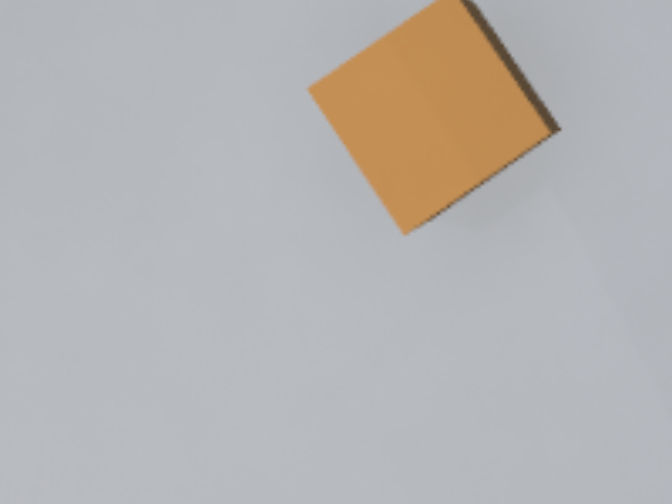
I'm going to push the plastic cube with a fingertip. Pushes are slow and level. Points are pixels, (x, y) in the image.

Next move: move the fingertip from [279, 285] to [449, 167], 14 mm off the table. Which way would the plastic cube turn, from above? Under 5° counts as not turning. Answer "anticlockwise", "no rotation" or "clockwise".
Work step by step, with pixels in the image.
In the image, it goes mostly right.
The center of mass is at [442, 110]. Projected to the push's height, it's at [447, 110].
The push's line passes below the center of mass.
Pushing right, below the center of mass, turns it counterclockwise.
Answer: anticlockwise
